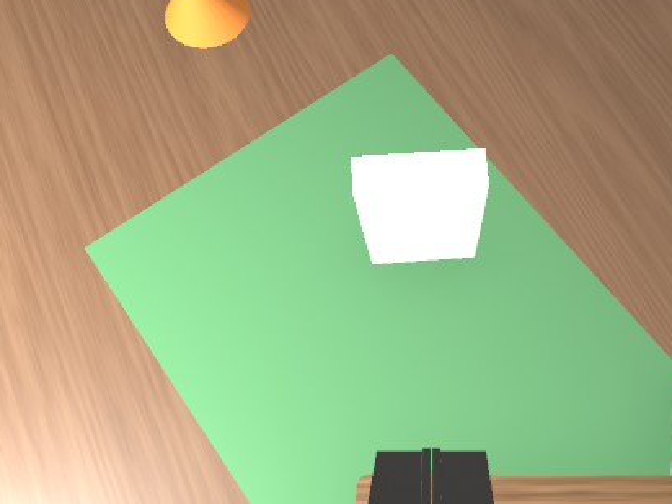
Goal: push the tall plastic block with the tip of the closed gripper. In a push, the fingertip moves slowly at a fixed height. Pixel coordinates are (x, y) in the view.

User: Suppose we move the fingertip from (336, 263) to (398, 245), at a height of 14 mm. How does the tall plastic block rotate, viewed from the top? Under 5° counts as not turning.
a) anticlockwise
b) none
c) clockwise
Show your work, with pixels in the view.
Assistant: In the view, it goes mostly right.
The center of mass is at (421, 213). Projected to the push's height, it's at (422, 238).
The push's line passes through the center of mass.
Pushing right, through the center of mass, slides it with almost no turn.
Answer: b
